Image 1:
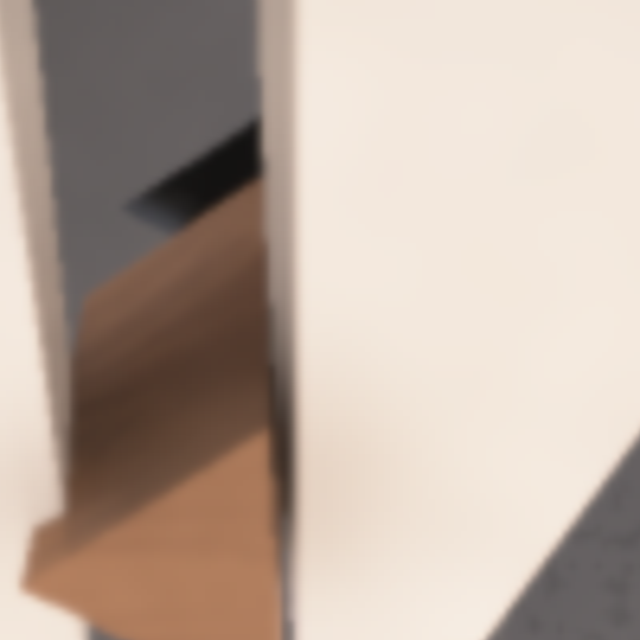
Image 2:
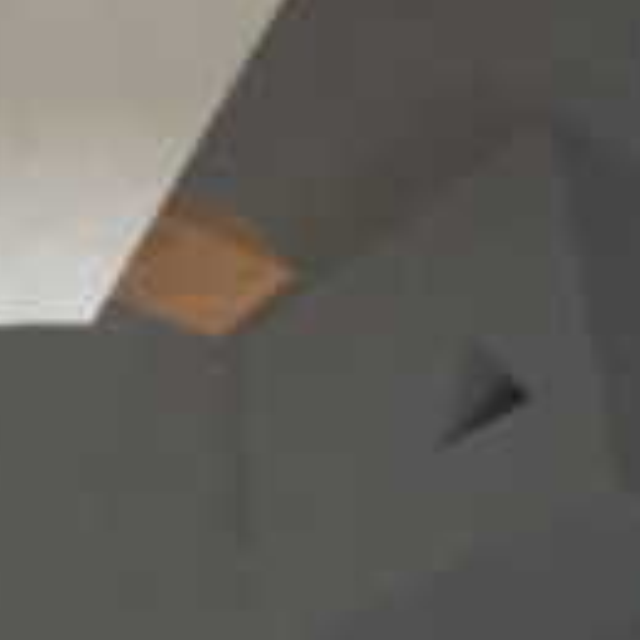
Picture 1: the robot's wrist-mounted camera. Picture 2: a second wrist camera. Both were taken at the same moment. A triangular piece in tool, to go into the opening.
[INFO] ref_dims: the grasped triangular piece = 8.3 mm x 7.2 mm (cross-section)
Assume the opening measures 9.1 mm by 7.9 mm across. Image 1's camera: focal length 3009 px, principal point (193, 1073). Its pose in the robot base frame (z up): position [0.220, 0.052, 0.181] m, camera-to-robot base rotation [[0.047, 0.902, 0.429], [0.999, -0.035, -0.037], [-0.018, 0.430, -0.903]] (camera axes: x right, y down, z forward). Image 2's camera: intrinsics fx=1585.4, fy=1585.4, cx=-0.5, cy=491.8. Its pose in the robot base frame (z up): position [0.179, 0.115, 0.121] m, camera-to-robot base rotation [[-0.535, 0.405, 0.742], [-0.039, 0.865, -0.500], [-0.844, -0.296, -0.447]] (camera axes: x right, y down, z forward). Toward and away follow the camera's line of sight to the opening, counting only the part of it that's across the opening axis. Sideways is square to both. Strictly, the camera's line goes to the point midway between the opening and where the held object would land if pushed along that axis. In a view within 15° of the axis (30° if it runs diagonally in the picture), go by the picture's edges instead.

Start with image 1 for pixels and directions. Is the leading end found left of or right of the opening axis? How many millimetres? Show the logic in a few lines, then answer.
Leading end at (211, 288), opening at (237, 203)
Gap along the axis ≈ 21.4 mm
Pushed straight in, it lands at (217, 195)
Its miss has a component of 19.8 px left
Scale that way ≈ 22.41 px/mm
Offset = 19.8 / 22.41 = 0.9 mm
So: left, 0.9 mm
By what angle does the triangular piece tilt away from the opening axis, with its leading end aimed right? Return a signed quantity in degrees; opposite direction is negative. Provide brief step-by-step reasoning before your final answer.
Leading end at (211, 288)
30 mm back along its center line: (193, 526)
If it were straight, that would be at (197, 488)
The difference has a component of 4.0 px left
At about 34.16 px/mm, that's 4.0 / 34.16 = 0.1 mm
Its rear end leans asin(0.1 / 30) = 0° that way
So: 0
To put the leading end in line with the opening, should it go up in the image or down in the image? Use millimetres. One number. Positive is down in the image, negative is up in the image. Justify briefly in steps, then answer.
Leading end at (211, 288), opening at (237, 203)
Gap along the axis ≈ 21.4 mm
Pushed straight in, it lands at (217, 195)
Its miss has a component of 8.1 px up in the image
Scale that way ≈ 23.03 px/mm
Offset = 8.1 / 23.03 = 0.4 mm
So: 0.4
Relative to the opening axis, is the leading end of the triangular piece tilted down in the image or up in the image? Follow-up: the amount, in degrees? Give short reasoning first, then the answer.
Leading end at (211, 288)
30 mm back along its center line: (193, 526)
If it were straight, that would be at (197, 488)
The difference has a component of 38.4 px down in the image
At about 33.61 px/mm, that's 38.4 / 33.61 = 1.1 mm
Its rear end leans asin(1.1 / 30) = 2° that way, so its leading end points up in the image
So: up, 2°
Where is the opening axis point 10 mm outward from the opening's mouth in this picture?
(235, 243)
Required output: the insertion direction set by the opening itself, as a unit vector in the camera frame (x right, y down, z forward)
[0.02, -0.43, 0.90]
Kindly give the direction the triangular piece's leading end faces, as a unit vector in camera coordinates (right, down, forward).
[0.02, -0.46, 0.89]
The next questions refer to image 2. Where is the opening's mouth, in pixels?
(479, 396)
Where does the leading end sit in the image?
(252, 278)
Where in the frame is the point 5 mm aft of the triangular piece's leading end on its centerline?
(191, 251)
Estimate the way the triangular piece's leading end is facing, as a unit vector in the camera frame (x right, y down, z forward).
[0.86, 0.29, 0.42]
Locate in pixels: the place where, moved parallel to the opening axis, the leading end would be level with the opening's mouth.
(481, 383)
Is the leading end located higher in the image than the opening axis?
yes
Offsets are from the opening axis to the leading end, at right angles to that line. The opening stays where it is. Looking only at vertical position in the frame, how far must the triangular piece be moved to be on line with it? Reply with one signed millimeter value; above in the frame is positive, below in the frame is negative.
-0.9 mm
